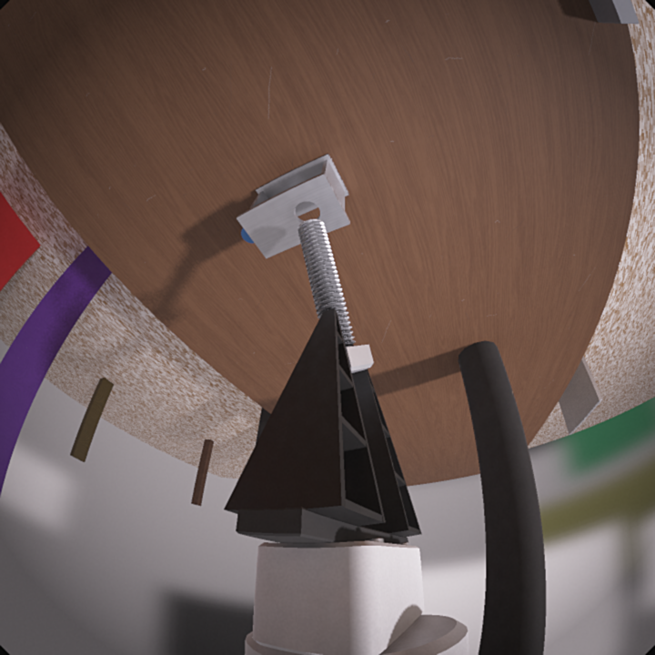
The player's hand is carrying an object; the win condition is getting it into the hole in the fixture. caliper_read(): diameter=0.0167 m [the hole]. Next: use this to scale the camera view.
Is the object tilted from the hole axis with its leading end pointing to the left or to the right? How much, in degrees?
left, 21°
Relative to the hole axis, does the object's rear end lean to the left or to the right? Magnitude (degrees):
right, 21°
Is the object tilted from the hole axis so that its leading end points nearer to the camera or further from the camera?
nearer
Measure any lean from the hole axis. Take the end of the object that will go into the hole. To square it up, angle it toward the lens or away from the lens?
Away from the lens
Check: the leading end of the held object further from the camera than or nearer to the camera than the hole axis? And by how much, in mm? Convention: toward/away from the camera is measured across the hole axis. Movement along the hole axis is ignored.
nearer, 1.4 mm
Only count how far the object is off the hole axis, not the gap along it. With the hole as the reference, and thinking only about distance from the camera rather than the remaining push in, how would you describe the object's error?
Closer to the camera than the target
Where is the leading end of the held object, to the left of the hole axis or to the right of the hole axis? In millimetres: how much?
right, 3.9 mm
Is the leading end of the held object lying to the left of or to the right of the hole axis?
right
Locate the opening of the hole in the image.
(307, 213)
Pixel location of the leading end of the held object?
(310, 226)
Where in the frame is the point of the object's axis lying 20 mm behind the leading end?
(318, 256)
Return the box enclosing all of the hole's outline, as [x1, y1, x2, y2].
[294, 201, 320, 224]
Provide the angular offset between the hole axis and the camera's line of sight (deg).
26°
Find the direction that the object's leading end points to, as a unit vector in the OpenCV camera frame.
[-0.22, -0.95, 0.21]
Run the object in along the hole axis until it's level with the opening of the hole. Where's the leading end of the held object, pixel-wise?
(313, 212)
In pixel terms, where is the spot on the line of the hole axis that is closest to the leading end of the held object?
(303, 227)
